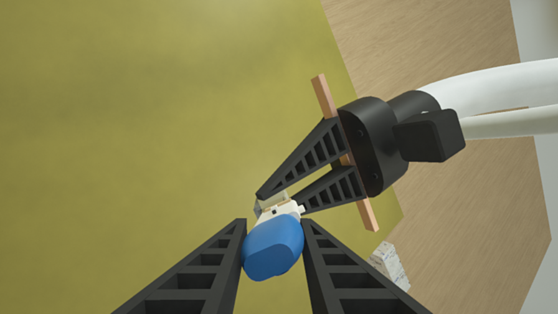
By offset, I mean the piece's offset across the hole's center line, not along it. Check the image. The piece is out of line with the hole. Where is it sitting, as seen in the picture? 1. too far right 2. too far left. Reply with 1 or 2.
1

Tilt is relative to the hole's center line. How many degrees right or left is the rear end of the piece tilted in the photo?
4° left.

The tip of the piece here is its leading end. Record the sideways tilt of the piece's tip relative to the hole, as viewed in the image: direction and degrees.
Right, 4°

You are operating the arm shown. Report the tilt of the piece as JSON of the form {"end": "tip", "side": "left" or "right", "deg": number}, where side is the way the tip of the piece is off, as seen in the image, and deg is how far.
{"end": "tip", "side": "right", "deg": 4}

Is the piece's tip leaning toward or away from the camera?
It's leaning away from the camera.

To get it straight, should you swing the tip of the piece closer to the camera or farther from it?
closer

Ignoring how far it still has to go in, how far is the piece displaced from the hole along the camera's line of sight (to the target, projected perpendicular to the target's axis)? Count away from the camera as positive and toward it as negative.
-2.7 mm

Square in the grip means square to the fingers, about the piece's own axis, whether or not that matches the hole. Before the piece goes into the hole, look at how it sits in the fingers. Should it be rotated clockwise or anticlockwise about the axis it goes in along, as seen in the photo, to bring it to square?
It should be rotated clockwise.
